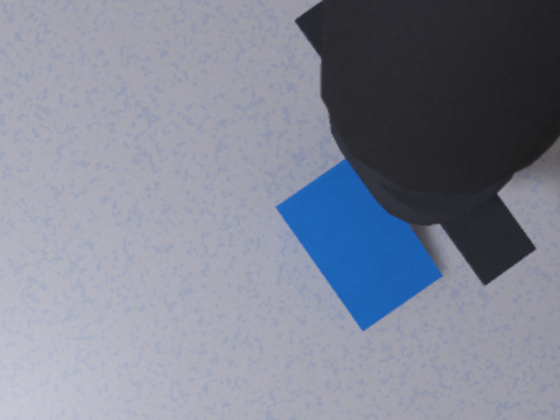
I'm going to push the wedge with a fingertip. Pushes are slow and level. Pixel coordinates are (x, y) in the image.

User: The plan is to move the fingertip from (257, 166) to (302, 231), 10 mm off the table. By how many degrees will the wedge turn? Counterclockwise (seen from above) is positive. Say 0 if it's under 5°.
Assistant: 28
